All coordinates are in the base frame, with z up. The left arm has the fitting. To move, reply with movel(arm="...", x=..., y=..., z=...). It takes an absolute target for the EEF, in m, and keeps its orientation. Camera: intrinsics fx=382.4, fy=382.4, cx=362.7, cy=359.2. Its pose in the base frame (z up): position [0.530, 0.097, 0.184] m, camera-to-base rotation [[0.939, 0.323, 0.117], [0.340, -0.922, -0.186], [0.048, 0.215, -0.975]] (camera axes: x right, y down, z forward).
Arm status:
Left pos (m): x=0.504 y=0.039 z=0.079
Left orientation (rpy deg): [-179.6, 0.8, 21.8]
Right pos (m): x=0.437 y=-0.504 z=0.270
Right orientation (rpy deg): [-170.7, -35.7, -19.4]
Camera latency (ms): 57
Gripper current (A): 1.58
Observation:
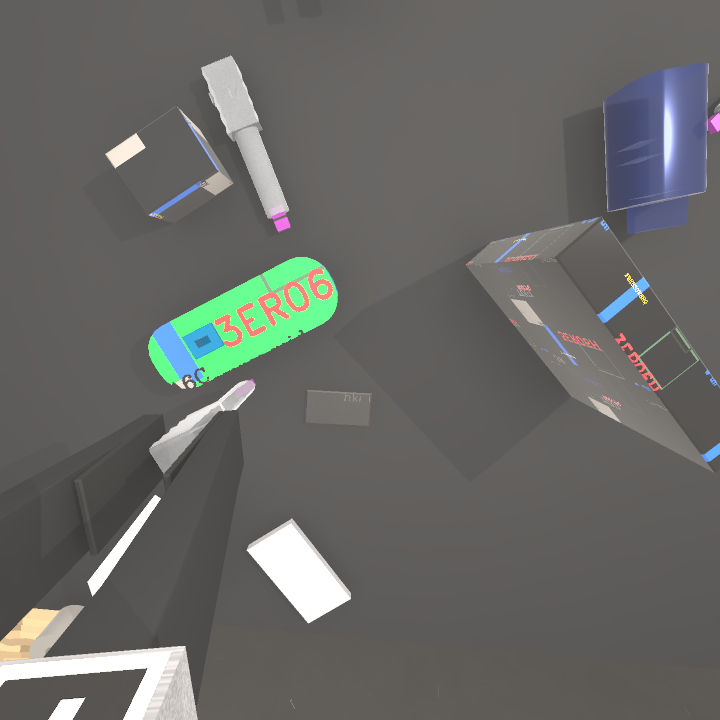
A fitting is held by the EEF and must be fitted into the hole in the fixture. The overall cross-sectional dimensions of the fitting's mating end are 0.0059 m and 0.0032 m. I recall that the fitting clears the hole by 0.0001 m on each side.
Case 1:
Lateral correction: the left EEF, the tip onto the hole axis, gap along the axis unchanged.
movel(arm="left", x=0.480, y=0.050, z=0.079)

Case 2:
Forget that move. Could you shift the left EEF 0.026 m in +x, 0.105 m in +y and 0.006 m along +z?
movel(arm="left", x=0.530, y=0.144, z=0.085)
